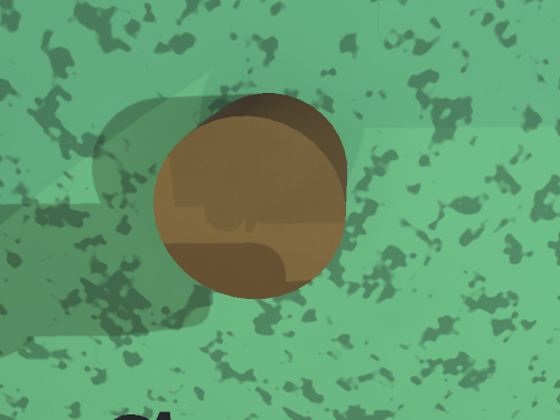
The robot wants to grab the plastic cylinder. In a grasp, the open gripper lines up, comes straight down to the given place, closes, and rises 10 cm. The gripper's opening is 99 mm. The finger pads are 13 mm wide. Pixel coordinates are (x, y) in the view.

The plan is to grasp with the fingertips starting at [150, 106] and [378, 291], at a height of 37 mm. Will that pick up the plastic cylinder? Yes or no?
Yes
